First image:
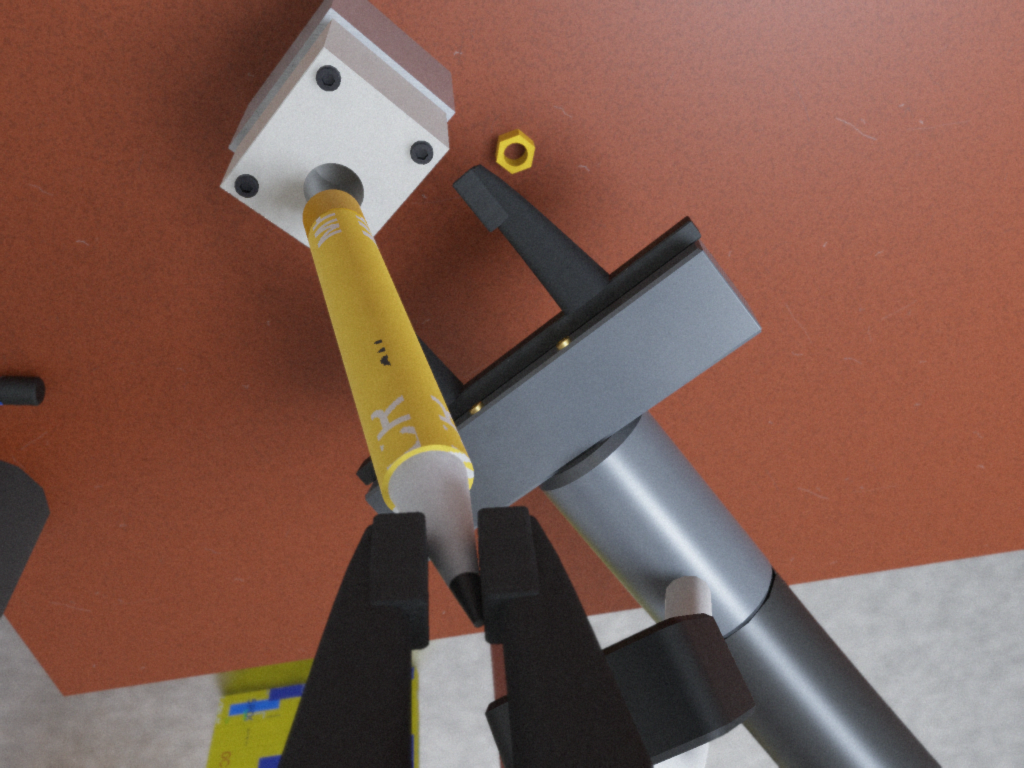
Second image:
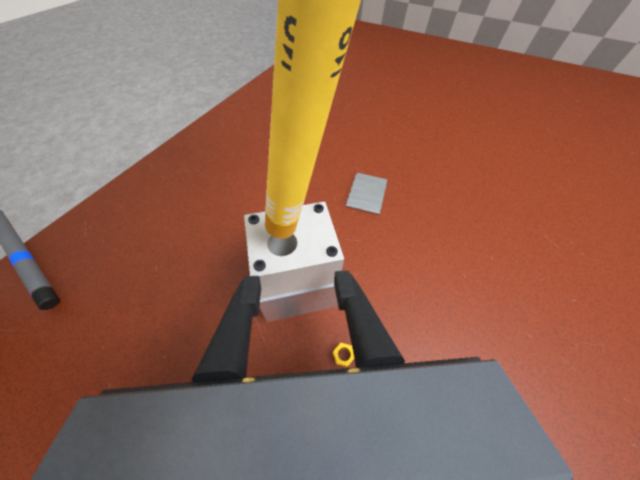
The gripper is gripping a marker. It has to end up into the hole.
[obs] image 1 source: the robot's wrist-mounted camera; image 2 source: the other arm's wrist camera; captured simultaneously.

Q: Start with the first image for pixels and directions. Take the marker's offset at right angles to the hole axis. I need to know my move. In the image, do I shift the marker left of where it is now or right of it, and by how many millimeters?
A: Left of it, 0.7 mm

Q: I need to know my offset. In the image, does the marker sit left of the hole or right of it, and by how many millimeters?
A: Right of it, 0.7 mm

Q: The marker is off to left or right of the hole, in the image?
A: Right

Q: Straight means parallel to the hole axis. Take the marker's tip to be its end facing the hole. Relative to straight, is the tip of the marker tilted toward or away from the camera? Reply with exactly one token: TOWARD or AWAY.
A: AWAY

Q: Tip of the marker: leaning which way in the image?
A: Left

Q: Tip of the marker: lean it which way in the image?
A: Right

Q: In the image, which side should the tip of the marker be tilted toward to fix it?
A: Right
